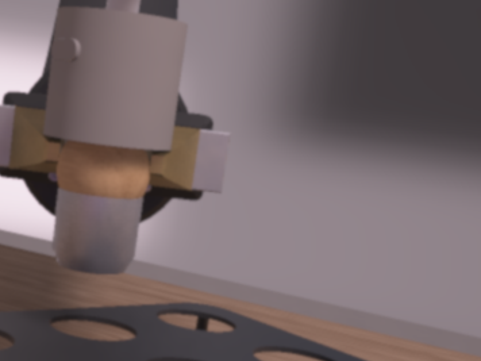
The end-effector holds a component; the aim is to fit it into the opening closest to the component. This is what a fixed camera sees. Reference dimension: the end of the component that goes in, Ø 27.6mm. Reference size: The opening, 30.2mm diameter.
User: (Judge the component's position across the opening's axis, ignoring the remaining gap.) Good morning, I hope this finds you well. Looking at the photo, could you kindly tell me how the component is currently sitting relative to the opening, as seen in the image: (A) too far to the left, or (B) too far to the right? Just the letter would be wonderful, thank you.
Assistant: A

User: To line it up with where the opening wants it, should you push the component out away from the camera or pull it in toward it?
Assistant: Push out

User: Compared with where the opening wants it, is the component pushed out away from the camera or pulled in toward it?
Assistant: Pulled in

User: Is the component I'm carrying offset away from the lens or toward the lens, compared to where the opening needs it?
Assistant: It's offset toward the lens.
